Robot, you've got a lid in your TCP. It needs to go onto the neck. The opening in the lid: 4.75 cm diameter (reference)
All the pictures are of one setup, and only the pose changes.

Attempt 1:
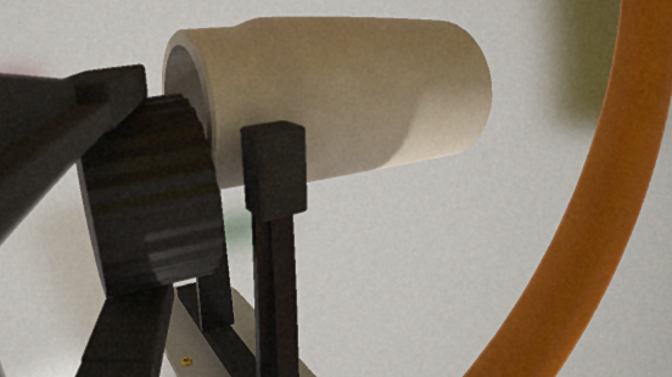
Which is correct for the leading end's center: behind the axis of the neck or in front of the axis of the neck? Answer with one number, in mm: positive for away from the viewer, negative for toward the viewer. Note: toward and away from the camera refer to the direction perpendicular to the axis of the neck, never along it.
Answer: -2.3
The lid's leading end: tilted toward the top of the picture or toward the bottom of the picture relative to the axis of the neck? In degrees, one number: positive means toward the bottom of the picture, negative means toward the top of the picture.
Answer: -1
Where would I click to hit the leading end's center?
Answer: [190, 184]
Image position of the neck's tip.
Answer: [183, 112]
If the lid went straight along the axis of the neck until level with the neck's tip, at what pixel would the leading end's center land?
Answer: [195, 183]

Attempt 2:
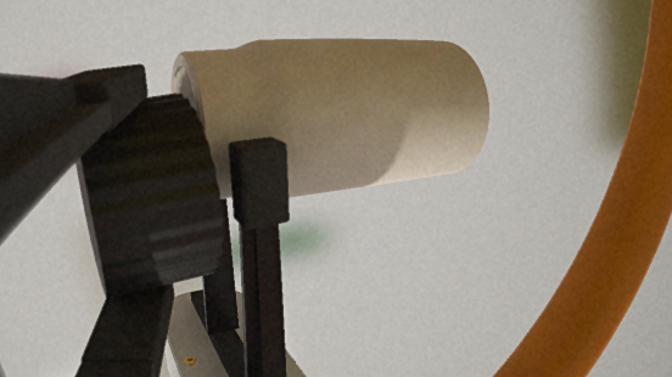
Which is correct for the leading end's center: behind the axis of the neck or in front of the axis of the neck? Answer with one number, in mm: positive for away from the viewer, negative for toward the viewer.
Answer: -14.9
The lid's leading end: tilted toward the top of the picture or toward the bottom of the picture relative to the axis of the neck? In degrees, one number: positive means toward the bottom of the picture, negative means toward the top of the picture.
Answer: -4
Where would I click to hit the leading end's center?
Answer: [190, 184]
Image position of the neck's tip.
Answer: [184, 127]
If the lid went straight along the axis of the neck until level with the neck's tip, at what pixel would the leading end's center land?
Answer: [201, 182]

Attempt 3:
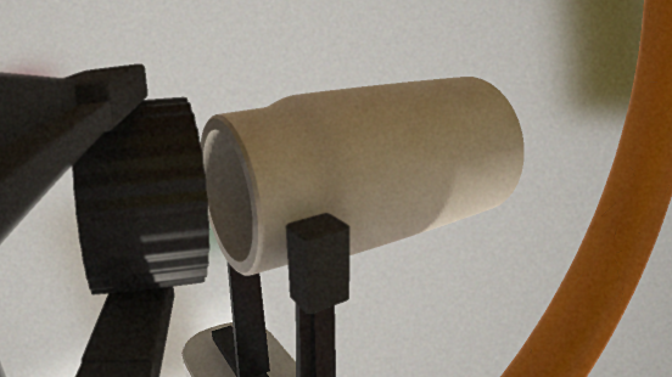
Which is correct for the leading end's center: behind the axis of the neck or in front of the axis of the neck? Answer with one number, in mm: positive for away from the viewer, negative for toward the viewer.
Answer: -2.2
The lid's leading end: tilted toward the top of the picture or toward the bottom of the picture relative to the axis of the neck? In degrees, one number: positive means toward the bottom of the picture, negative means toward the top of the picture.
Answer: 6
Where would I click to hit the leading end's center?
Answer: [190, 190]
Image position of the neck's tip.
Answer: [225, 196]
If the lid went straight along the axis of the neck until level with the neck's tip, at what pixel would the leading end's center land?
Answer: [224, 183]

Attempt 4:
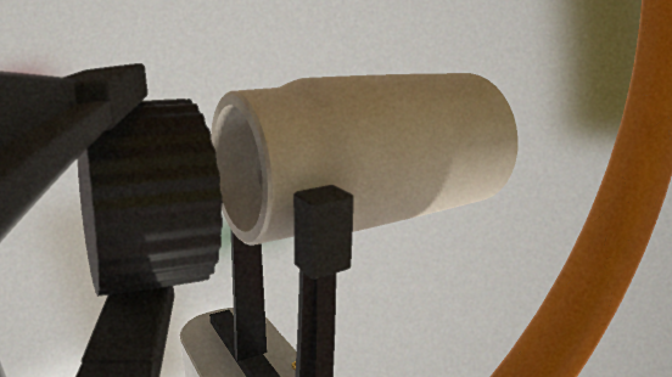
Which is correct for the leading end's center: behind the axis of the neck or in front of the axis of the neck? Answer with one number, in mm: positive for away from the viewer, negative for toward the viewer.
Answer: -5.4
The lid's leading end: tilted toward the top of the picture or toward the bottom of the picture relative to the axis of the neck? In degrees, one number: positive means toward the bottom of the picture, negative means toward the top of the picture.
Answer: 3
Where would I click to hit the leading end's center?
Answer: [190, 190]
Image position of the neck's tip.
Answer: [235, 168]
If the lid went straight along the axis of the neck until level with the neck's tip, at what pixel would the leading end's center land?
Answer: [244, 182]

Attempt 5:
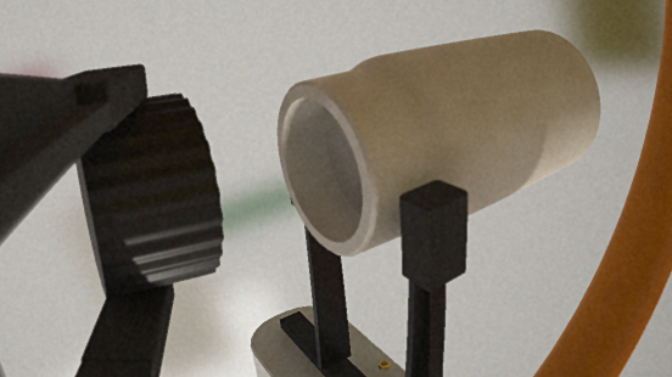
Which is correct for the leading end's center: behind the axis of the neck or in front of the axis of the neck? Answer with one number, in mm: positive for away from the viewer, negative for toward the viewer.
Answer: 20.9
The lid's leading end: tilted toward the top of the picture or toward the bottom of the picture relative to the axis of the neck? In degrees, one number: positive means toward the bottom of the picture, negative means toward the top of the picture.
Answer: 5
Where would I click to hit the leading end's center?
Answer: [190, 184]
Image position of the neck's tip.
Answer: [318, 171]
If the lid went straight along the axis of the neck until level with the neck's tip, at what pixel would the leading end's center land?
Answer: [280, 158]

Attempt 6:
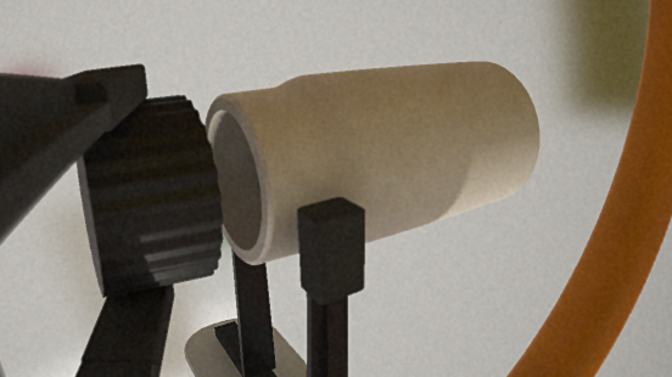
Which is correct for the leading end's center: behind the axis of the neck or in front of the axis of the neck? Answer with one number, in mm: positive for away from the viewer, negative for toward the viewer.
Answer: 7.9
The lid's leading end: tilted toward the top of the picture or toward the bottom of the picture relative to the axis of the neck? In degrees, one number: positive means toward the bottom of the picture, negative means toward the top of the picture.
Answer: 2
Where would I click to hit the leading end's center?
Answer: [190, 186]
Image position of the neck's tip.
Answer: [231, 181]
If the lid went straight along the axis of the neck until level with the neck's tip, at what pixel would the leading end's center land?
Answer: [221, 180]

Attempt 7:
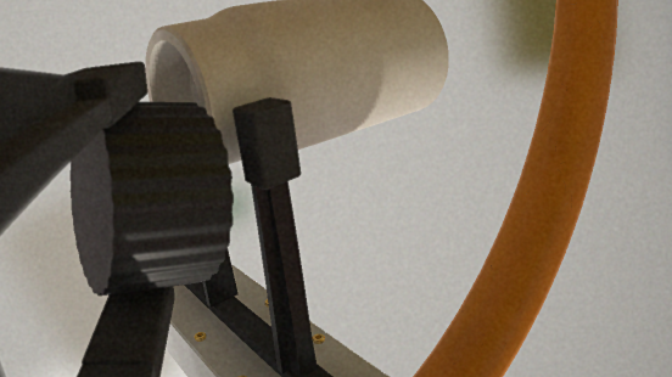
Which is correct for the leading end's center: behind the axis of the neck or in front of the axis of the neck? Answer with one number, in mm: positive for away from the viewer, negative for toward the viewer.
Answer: -9.3
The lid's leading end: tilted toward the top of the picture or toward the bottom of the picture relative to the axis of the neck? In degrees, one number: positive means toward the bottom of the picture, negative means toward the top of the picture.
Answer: 14
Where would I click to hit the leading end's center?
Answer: [189, 192]
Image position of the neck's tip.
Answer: [173, 102]
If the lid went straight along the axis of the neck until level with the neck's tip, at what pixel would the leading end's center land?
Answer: [210, 185]

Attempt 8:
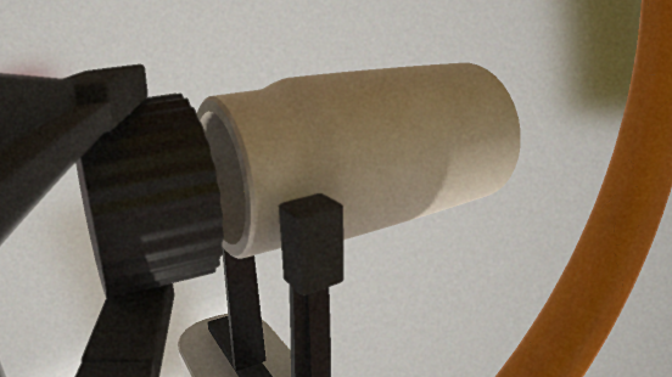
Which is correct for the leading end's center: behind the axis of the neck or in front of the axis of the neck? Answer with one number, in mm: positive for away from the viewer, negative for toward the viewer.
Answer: 0.0
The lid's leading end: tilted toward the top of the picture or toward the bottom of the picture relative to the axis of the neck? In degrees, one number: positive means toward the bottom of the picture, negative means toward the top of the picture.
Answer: 0
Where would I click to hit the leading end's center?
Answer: [190, 184]
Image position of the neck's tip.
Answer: [218, 178]
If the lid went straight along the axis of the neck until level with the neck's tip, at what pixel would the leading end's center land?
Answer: [218, 178]
